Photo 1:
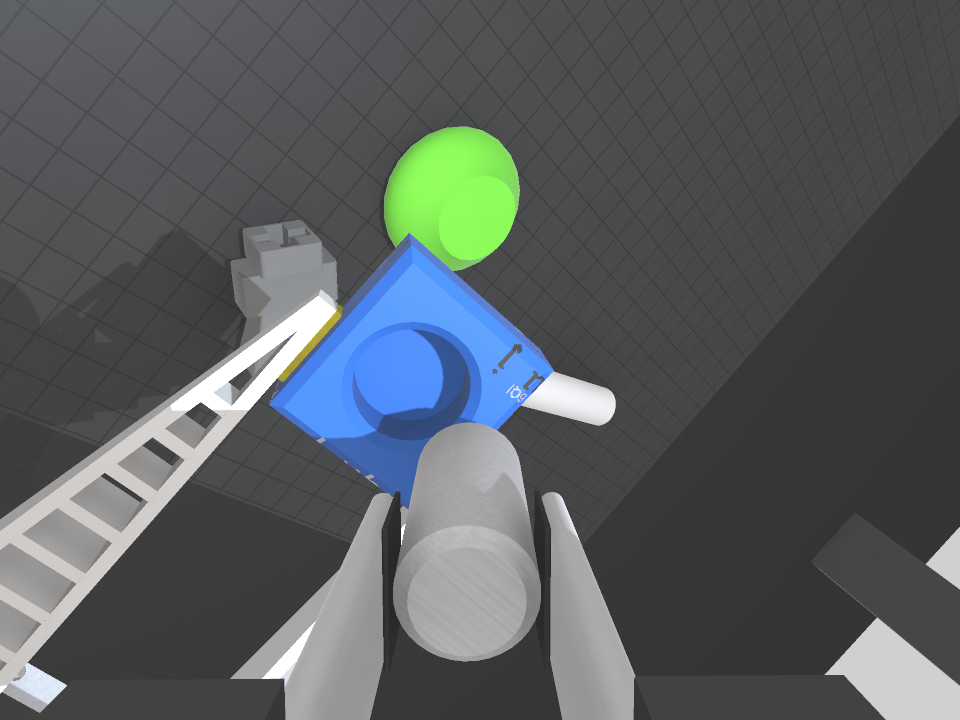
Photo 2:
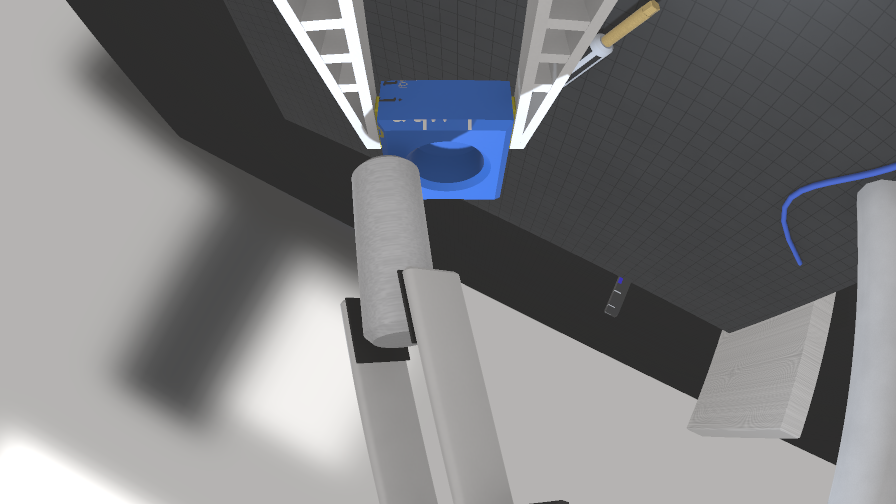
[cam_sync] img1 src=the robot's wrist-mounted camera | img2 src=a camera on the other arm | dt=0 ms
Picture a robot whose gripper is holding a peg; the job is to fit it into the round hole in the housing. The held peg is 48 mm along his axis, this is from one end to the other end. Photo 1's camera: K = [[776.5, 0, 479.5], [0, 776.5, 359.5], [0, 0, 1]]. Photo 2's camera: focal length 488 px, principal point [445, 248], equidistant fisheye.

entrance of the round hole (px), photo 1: [412, 389]
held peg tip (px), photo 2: [384, 170]
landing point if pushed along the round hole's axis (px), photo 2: [385, 160]
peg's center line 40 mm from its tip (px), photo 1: [467, 571]

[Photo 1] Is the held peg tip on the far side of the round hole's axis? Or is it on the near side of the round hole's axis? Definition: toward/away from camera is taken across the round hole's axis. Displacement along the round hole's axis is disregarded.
far side

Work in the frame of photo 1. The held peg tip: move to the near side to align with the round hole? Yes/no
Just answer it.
yes

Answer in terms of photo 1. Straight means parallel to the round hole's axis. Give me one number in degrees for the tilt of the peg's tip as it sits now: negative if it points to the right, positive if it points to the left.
-5°

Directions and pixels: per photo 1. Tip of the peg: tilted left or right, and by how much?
Right by 5°
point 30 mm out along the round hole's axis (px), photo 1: [418, 460]

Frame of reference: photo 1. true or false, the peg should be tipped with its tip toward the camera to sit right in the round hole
true
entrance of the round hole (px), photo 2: [446, 168]

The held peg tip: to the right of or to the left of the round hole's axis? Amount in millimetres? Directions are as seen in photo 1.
right, 7.9 mm
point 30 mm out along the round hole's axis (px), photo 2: [446, 264]
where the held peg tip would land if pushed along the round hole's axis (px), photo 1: [467, 460]
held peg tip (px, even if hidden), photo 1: [469, 468]
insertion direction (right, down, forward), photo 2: [0.00, -0.91, 0.42]
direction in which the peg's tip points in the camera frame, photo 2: [-0.14, -0.90, 0.41]

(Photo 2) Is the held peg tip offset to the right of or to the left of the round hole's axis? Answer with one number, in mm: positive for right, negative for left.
-17.5

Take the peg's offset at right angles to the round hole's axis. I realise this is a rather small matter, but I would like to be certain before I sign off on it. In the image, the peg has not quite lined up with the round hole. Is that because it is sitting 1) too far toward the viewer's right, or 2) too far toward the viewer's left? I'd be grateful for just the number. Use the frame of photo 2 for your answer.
2
